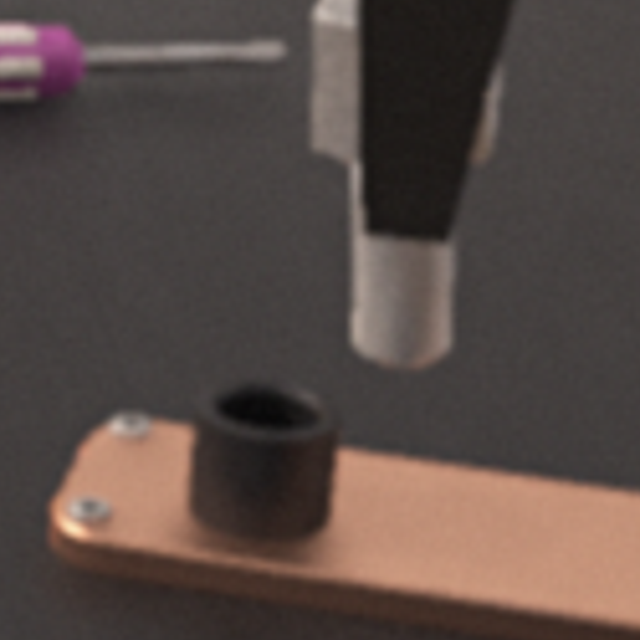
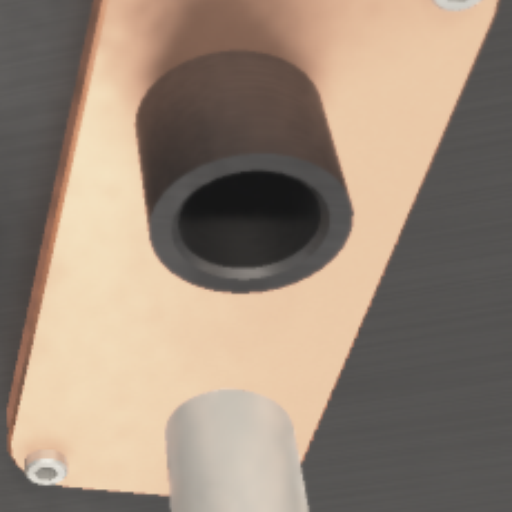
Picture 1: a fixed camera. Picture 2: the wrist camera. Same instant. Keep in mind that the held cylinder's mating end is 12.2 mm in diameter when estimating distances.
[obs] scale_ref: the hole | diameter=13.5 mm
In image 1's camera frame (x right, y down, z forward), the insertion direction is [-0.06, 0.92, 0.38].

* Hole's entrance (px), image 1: [268, 407]
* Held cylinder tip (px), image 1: [402, 350]
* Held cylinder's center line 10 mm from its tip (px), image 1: [403, 278]
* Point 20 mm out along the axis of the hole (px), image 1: [283, 264]
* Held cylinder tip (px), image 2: [227, 424]
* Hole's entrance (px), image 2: [250, 226]
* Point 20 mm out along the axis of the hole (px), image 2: [287, 402]
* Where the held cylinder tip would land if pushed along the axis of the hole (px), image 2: [212, 335]
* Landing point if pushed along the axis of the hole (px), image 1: [393, 426]
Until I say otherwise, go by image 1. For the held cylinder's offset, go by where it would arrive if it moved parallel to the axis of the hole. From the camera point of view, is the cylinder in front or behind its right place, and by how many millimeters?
In front, 1.5 mm
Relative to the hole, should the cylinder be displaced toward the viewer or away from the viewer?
Away from the viewer
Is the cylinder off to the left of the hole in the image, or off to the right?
It's off to the right.
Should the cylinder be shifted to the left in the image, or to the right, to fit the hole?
It should be shifted to the left.
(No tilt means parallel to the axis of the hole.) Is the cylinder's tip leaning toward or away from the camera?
It's leaning away from the camera.
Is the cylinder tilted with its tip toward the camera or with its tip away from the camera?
It's tilted 3° with its tip away from the camera.
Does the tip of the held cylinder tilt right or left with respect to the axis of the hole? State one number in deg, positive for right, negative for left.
5
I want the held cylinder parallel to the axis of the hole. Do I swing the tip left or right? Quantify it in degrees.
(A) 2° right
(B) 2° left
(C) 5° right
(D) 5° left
D
